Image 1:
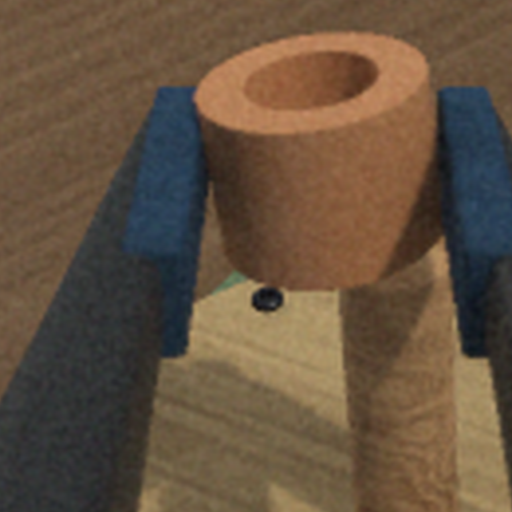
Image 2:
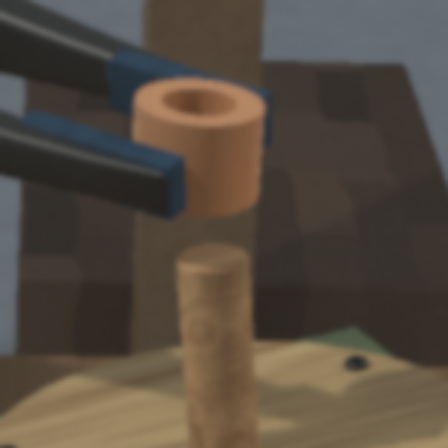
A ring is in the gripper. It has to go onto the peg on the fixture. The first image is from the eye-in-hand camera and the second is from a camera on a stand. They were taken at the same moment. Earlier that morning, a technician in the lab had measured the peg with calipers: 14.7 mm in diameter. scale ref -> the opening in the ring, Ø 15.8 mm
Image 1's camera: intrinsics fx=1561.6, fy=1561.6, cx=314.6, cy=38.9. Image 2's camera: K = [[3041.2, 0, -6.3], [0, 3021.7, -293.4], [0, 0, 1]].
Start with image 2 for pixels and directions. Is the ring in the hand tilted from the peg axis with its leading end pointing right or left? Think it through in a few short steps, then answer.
Leading end at (193, 192)
20 mm back along its center line: (199, 102)
If it were straight, that would be at (187, 102)
The difference has a component of 12.1 px right
At about 4.86 px/mm, that's 12.1 / 4.86 = 2.5 mm
Its rear end leans asin(2.5 / 20) = 7° that way, so its leading end points left
Final answer: left

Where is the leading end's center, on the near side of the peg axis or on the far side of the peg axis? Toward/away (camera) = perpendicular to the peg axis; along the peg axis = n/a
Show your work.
Image 2: leading end at (193, 192), peg at (212, 258)
Image 1: leading end at (334, 231), peg at (393, 256)
Let g be the gap along the axis, d the offset away from image 2's camera, and s the offset to the right in image 2
s ≈ -3.0 mm
In image 2 it looks 13.8 mm out along the axis: 0.91 g + 0.41 d = 13.8
In image 1 it looks -6.9 mm across the axis (right is positive): -0.82 d - 0.58 s = -6.9
Solving: g = 10.4 mm, d = 10.5 mm
Final answer: far side

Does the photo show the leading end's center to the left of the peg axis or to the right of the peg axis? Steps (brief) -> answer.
Leading end at (193, 192), peg at (212, 258)
Gap along the axis ≈ 10.4 mm
Pushed straight on, it lands at (196, 238)
Its miss has a component of 14.5 px left
Scale that way ≈ 4.84 px/mm
Offset = 14.5 / 4.84 = 3.0 mm
Final answer: left
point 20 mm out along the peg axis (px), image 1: (386, 122)
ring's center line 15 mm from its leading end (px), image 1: (317, 119)
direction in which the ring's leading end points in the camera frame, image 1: [0.14, 0.91, 0.39]
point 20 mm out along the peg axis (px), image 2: (206, 168)
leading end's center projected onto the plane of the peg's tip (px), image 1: (339, 301)
